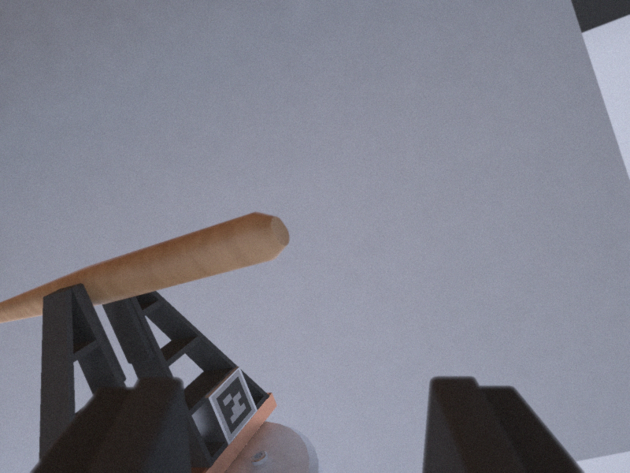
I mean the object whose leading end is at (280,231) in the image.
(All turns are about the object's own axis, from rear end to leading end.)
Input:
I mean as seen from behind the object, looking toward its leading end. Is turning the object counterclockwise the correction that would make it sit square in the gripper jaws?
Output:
Yes
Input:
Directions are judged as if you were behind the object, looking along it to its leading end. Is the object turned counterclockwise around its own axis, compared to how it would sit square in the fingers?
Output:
No
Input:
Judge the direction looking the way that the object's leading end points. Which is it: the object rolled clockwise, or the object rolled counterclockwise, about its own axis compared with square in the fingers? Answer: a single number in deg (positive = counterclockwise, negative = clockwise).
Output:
-24.0
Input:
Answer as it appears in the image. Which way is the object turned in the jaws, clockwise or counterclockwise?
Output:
Counterclockwise
